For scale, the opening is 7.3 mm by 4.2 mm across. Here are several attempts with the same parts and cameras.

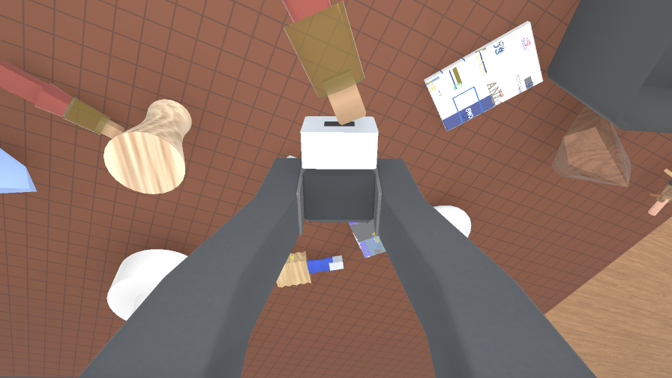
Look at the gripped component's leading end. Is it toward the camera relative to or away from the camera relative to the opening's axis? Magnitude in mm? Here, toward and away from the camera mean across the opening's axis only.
Toward, 0.1 mm

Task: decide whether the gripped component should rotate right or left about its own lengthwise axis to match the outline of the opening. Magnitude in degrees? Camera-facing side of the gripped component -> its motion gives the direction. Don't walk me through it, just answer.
Left, 1°

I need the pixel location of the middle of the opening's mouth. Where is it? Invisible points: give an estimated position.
(339, 123)

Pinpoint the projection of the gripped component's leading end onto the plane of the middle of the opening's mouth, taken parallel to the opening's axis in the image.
(353, 124)

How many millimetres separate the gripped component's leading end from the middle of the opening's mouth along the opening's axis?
1.3 mm

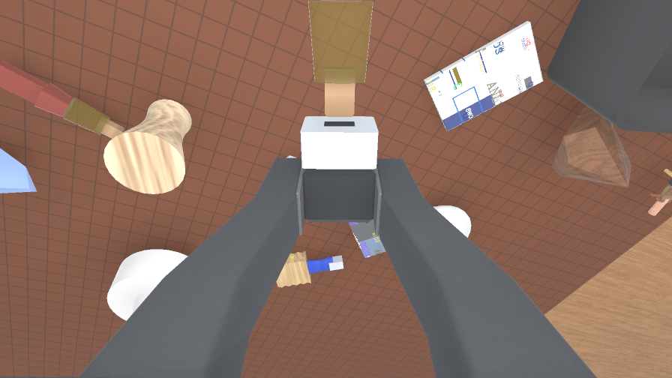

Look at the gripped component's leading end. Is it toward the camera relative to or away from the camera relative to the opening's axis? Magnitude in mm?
Away, 0.2 mm

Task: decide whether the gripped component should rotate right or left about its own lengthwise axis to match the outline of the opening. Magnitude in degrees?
0°

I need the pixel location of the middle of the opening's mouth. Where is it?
(339, 123)

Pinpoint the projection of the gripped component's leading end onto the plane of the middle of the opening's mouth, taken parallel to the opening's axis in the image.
(339, 123)

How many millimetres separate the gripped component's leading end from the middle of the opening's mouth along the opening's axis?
2.0 mm

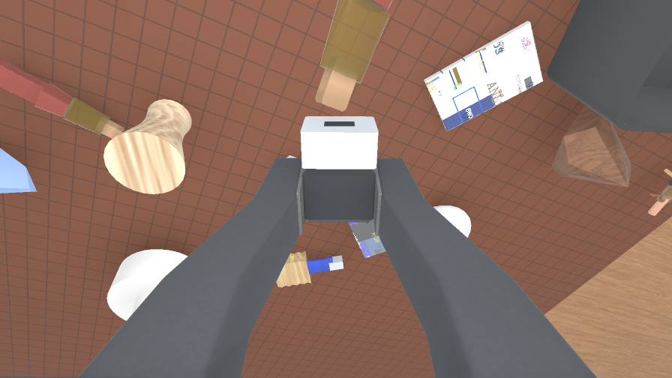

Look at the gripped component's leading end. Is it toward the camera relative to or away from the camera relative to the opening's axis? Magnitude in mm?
Away, 0.6 mm

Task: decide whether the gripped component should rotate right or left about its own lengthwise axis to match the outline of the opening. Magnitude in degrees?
Left, 28°

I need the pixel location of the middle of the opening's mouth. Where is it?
(339, 123)

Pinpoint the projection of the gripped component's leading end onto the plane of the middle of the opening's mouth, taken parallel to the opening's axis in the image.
(329, 123)

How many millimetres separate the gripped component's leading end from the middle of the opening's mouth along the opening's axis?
3.9 mm
